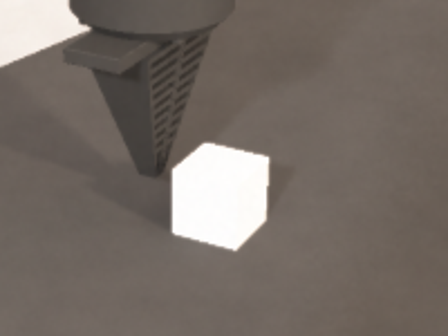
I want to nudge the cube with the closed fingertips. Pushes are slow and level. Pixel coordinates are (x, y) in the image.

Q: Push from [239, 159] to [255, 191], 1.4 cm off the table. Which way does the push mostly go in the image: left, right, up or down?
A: down

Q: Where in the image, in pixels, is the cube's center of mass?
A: [220, 195]

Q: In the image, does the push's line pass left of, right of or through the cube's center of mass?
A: Right of it

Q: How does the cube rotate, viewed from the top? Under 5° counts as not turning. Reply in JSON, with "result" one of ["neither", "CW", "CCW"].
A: {"result": "CW"}
